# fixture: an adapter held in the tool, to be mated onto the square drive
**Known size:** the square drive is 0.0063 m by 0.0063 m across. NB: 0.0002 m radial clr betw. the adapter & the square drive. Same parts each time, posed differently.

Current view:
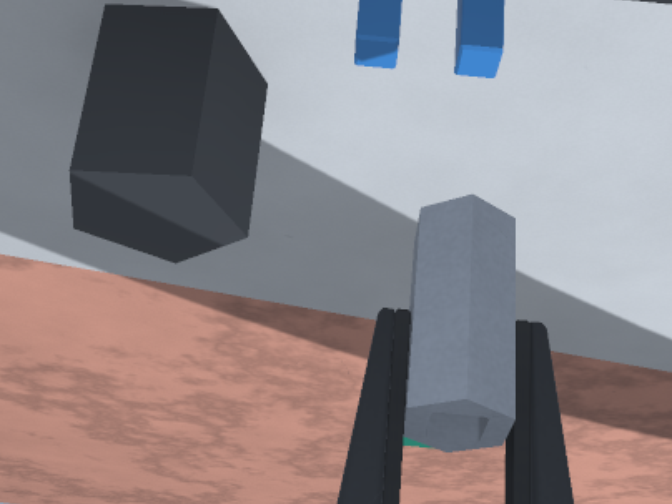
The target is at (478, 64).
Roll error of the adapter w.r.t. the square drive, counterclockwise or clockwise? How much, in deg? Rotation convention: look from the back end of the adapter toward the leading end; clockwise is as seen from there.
0 degrees
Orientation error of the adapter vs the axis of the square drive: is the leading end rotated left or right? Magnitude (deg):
0 degrees

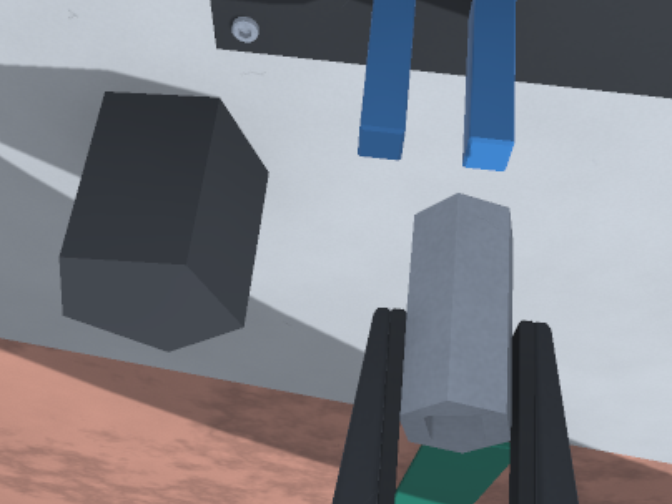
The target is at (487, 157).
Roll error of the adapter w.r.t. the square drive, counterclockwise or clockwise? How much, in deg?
16 degrees counterclockwise
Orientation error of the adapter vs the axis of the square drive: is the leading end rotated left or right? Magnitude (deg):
0 degrees

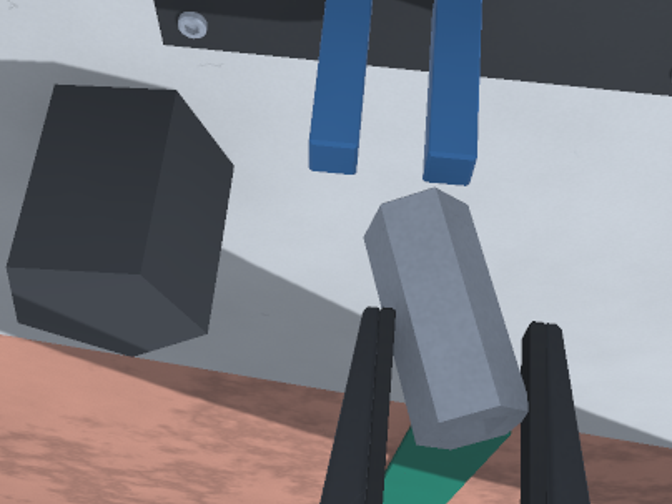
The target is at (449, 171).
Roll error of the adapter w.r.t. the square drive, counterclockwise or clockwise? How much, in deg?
15 degrees clockwise
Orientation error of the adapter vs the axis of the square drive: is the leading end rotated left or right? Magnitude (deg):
17 degrees left

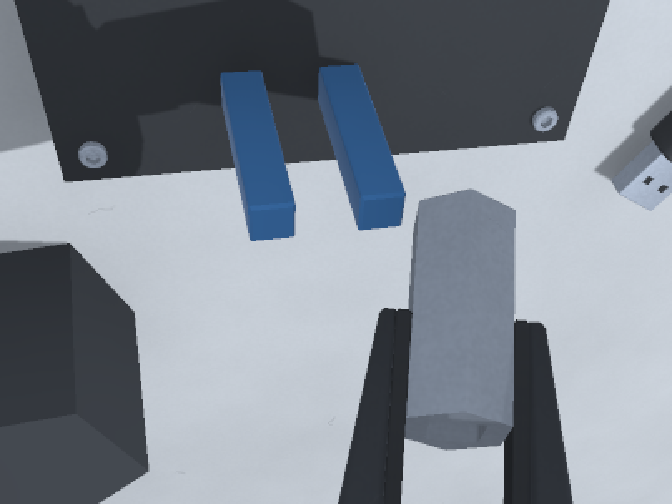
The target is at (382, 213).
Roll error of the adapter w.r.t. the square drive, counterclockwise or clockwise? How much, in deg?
2 degrees counterclockwise
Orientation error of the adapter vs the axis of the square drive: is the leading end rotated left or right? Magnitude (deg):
20 degrees right

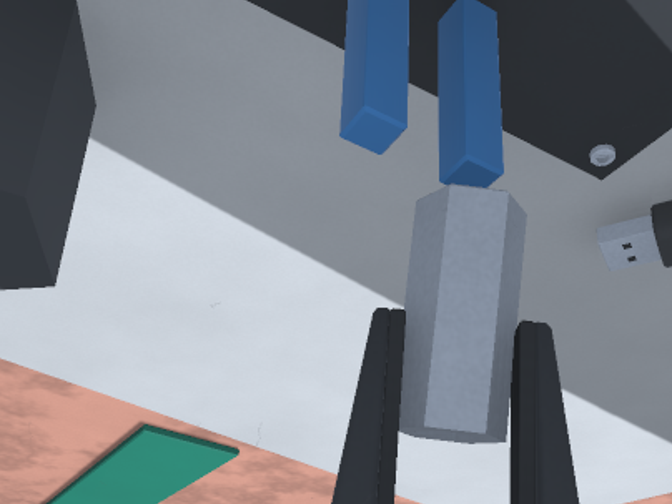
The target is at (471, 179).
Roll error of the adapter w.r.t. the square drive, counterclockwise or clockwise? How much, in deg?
1 degree clockwise
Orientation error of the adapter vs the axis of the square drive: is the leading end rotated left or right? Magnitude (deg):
7 degrees right

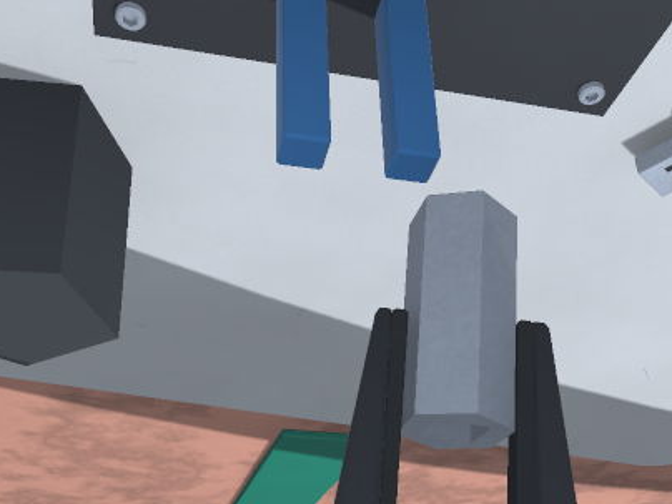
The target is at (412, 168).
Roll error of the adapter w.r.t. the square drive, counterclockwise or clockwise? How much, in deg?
1 degree clockwise
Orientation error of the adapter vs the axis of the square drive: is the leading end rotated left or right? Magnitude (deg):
7 degrees right

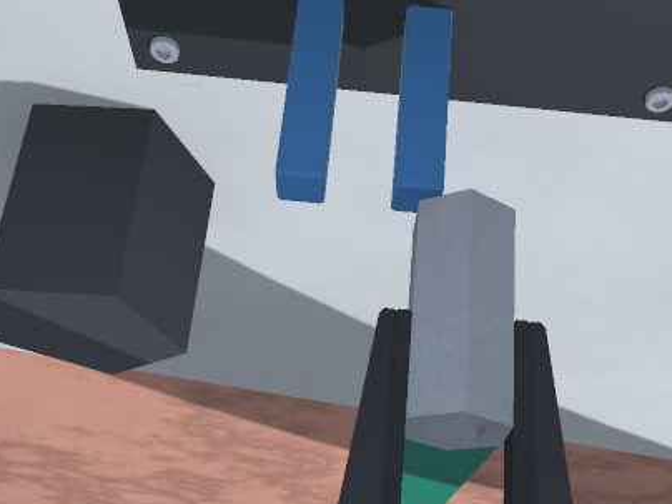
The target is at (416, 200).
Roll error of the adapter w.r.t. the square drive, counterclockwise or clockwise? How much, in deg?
0 degrees
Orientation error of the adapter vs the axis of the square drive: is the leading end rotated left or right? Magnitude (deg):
0 degrees

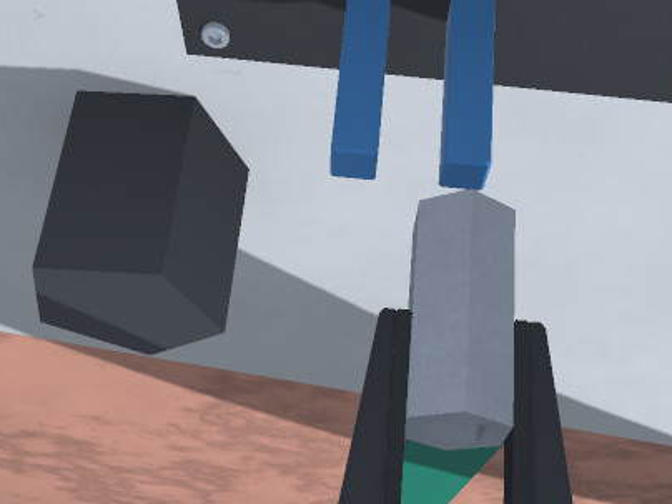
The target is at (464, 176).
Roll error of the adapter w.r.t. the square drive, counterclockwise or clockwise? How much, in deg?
0 degrees
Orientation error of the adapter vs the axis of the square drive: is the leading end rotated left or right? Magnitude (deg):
0 degrees
